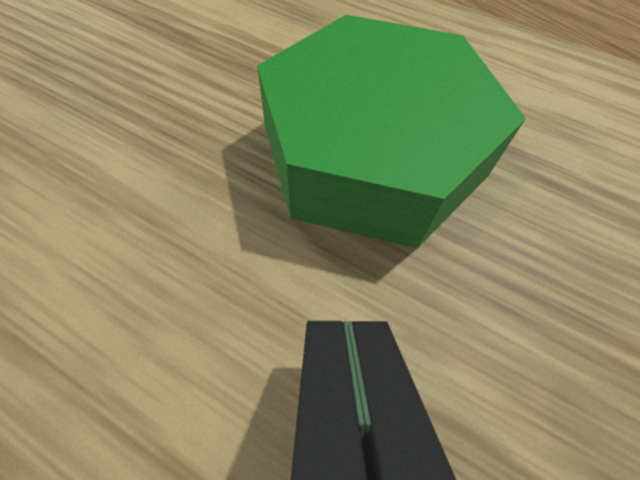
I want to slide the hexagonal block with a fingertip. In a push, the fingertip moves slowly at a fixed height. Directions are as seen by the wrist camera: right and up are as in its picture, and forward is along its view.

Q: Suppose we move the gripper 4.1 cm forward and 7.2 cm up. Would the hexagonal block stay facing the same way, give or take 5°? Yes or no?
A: No

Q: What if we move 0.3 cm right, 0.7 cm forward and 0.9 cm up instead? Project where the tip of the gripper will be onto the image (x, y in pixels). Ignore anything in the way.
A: [354, 306]

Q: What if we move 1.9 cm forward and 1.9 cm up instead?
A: [342, 266]
